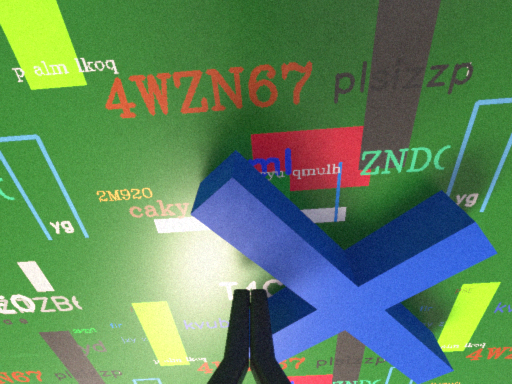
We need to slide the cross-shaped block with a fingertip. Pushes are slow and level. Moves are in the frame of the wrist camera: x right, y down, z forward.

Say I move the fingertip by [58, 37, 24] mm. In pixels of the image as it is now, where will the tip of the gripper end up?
[364, 352]

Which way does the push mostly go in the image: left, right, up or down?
right

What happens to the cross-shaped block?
It slides, and turns counterclockwise by about 45° (seen from above).
